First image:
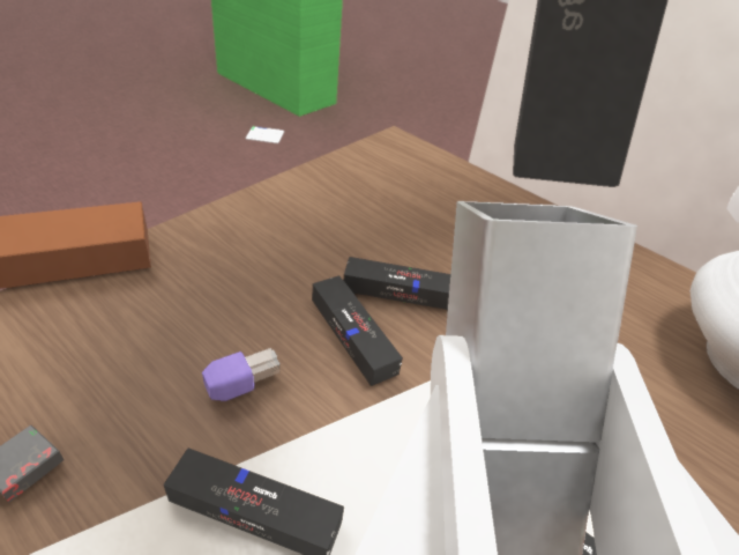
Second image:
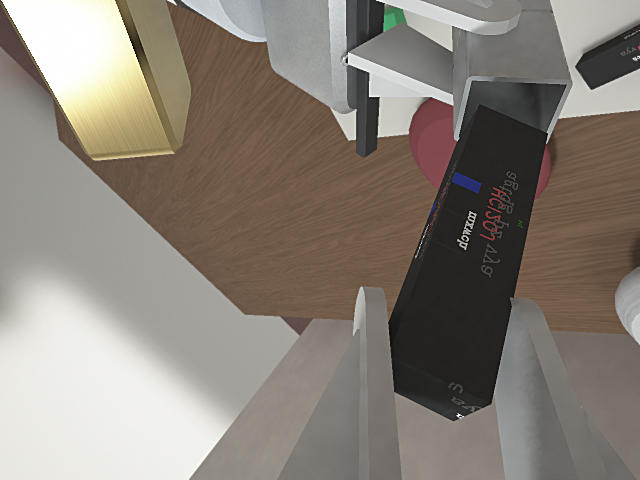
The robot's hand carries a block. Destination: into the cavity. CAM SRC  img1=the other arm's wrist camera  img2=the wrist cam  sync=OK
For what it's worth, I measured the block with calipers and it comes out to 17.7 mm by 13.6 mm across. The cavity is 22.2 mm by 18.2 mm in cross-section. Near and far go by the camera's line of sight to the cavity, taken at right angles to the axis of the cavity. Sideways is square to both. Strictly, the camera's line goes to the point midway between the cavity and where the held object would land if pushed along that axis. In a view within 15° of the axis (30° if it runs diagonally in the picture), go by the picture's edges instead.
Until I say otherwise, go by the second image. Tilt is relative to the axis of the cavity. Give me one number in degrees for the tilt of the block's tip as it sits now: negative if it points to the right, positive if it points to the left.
-13°
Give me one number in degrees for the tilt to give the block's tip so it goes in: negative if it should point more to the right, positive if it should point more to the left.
+13°
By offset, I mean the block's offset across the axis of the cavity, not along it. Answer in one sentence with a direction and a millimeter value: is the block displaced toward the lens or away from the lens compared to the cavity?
It is displaced 1 mm away from the lens.
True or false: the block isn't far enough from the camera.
False
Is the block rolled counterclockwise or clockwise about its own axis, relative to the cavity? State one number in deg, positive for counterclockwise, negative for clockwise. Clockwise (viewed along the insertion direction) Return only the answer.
-14
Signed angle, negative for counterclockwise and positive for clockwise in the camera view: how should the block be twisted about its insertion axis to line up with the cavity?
-14°
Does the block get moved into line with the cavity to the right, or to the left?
right
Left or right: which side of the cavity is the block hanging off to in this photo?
left
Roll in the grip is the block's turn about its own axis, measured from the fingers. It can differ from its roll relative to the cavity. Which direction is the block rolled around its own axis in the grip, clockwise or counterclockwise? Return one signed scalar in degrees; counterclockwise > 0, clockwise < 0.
-6
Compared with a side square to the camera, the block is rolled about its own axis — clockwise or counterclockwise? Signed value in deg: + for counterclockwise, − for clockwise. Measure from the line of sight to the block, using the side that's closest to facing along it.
-15
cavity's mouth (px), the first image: (535, 212)
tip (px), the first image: (559, 165)
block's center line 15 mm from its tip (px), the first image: (582, 56)
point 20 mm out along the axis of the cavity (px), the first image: (551, 75)
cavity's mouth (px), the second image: (508, 113)
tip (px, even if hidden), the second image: (500, 137)
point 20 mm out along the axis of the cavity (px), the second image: (515, 166)
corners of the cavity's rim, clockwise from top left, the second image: (471, 80), (567, 84), (542, 142), (458, 137)
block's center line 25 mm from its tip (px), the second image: (479, 205)
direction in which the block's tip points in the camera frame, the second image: [0.40, -0.74, 0.54]
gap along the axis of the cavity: 7 mm
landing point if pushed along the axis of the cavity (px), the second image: (498, 119)
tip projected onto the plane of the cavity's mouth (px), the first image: (553, 214)
